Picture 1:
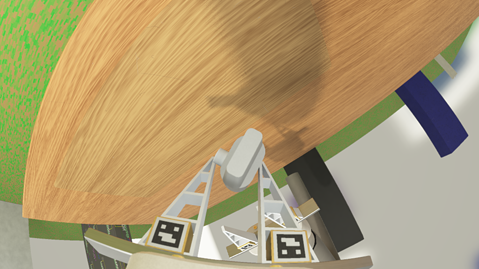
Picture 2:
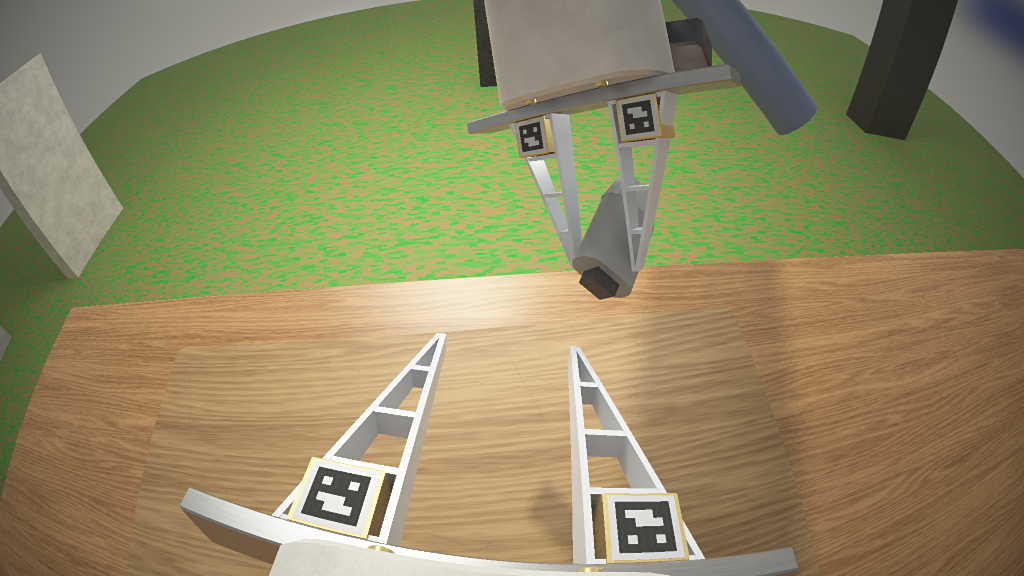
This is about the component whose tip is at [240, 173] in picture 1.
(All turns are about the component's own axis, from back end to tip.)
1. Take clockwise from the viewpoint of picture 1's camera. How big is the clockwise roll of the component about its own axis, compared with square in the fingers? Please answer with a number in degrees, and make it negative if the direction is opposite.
22.6
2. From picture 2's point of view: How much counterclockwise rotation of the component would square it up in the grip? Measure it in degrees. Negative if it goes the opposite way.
-22.6
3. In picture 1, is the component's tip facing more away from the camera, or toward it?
away
